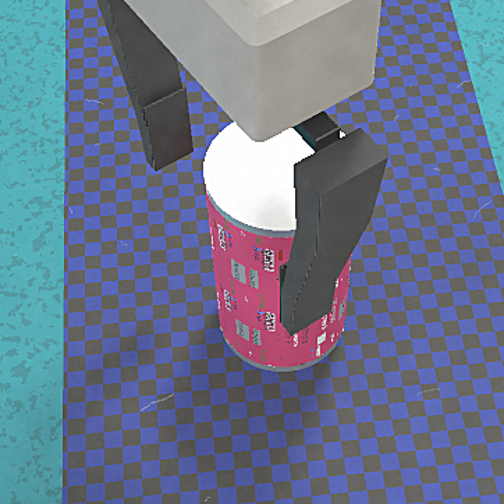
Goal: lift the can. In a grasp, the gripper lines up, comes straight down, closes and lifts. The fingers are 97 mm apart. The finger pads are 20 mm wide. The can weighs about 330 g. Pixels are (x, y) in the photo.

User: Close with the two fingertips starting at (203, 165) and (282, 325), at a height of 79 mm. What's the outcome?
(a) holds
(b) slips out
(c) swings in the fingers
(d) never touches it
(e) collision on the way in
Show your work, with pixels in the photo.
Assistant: Way in: clear.
The fingers overlap it by 43 mm from their tips.
Width at the pads: 61 mm
Once gripped, the pads press on it about 15° from head-on.
Weight: about 330 g
Center of mass: (281, 250), 20 mm horizontally from the middle of where it's gripped
The pads can hold that.
Answer: a
